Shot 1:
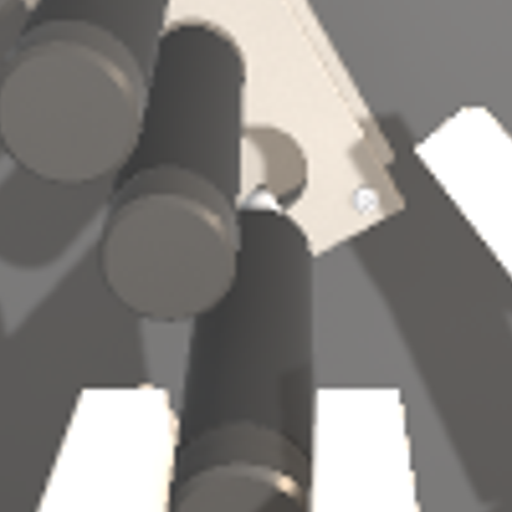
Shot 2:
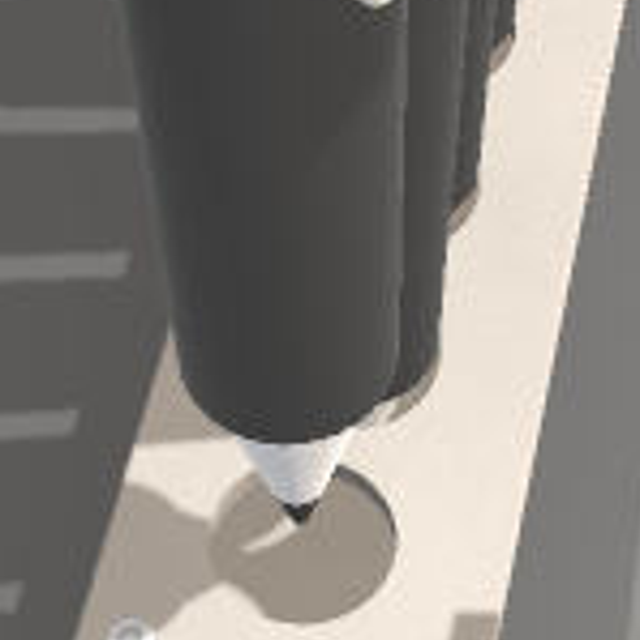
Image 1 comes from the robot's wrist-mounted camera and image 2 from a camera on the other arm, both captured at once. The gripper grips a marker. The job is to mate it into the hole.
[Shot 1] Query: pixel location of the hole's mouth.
[258, 172]
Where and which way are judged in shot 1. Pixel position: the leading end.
[261, 189]
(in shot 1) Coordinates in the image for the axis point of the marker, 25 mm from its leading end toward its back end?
[257, 249]
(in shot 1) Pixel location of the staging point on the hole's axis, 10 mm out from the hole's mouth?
[258, 193]
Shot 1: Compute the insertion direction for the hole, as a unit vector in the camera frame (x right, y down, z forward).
[-0.06, -0.55, 0.83]
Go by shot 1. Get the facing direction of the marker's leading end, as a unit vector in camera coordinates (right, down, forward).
[-0.04, -0.55, 0.83]
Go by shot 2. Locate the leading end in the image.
[299, 515]
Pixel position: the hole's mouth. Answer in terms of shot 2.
[302, 539]
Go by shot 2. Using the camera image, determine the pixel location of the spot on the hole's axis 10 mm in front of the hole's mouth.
[300, 489]
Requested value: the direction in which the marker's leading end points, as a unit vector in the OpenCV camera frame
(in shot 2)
[0.00, 0.45, 0.89]
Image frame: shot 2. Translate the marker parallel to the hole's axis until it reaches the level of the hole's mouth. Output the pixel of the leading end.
[301, 546]
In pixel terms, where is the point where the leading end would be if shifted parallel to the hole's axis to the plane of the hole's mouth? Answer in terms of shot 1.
[261, 175]
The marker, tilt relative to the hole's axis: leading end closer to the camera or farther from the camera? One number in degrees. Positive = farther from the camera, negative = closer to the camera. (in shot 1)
0
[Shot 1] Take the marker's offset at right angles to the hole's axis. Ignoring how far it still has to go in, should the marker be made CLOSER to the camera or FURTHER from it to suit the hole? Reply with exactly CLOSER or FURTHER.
CLOSER
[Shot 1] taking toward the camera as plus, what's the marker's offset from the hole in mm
-0.6 mm
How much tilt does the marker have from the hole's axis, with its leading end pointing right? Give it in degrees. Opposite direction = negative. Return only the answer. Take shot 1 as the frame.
1
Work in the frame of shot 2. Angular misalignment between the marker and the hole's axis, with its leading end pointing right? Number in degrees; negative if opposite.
1
